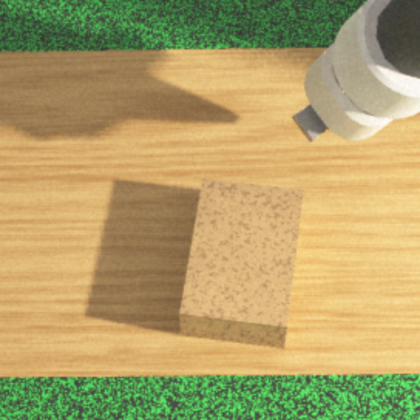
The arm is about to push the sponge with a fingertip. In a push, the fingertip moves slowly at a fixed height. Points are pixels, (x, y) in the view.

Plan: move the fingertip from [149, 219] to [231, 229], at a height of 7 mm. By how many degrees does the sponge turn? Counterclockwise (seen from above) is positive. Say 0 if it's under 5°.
-31

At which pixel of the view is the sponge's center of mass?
[242, 261]

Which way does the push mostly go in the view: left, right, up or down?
right
